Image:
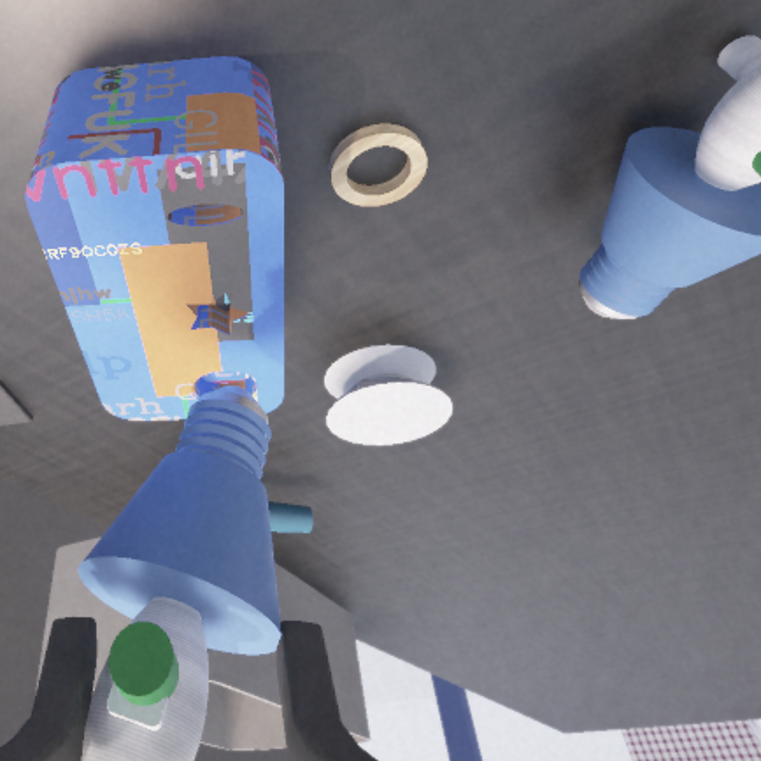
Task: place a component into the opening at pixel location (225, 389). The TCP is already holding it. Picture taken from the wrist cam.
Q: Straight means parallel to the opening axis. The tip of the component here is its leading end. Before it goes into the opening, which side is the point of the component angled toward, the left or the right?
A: It's angled toward the right.
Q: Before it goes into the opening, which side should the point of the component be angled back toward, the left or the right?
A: It should be angled back toward the left.
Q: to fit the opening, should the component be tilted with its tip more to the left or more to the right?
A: left
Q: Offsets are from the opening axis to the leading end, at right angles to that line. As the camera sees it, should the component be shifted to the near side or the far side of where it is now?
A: the far side
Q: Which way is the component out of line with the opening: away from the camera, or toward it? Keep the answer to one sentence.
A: It is out of line toward the camera.
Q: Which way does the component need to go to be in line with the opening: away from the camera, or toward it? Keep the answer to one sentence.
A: It needs to go away from the camera.
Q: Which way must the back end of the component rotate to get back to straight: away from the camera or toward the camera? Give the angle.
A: Away from the camera, 2.5°
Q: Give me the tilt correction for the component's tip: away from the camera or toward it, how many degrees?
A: Toward the camera, 2.5°
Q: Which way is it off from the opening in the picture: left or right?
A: Right
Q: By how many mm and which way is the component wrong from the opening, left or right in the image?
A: 2.9 mm right
